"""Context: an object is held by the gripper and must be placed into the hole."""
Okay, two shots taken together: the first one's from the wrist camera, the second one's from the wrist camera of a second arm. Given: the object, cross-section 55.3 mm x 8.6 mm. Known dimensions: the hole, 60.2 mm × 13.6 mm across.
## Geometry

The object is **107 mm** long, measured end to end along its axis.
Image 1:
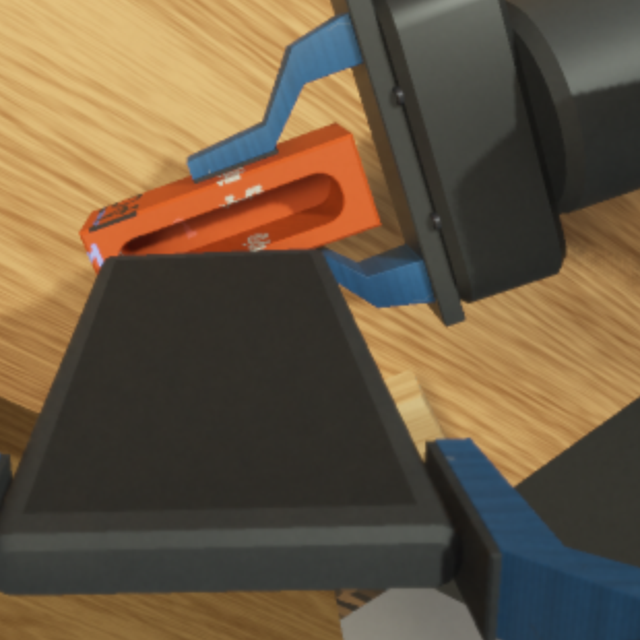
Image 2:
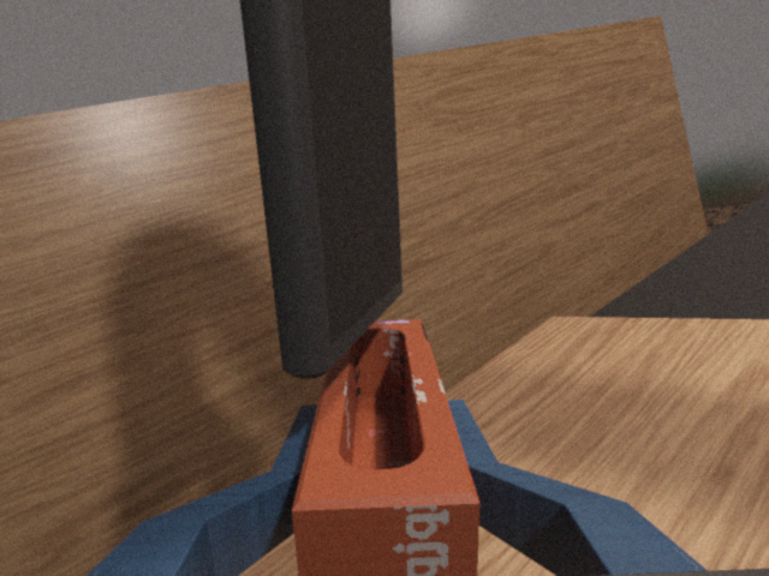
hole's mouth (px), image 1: (229, 231)
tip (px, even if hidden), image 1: (212, 267)
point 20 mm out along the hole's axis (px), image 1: (232, 253)
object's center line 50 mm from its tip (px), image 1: (214, 354)
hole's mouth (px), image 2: (379, 376)
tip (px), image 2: (356, 326)
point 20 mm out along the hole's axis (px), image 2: (376, 286)
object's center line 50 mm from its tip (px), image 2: (339, 83)
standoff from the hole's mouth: 9.1 mm
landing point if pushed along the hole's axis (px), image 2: (358, 364)
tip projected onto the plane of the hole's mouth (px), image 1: (212, 256)
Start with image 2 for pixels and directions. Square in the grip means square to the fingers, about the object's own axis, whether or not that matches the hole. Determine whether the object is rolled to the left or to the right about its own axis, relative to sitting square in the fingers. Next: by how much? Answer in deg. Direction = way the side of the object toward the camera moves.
0.0°
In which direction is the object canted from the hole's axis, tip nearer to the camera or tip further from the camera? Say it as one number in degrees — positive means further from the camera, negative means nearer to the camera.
-0.8
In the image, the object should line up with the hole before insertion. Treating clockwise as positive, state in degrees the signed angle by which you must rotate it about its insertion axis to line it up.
-17.9°
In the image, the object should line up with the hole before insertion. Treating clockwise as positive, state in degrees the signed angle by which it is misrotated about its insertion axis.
+17.9°
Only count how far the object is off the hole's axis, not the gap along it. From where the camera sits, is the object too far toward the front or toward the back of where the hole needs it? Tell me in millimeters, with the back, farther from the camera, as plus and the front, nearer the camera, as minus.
+6.6 mm
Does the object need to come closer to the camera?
Yes.
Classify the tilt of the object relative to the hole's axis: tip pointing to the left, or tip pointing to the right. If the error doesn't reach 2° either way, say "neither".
neither
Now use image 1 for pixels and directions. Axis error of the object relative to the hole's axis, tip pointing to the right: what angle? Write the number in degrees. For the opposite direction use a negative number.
+0.4
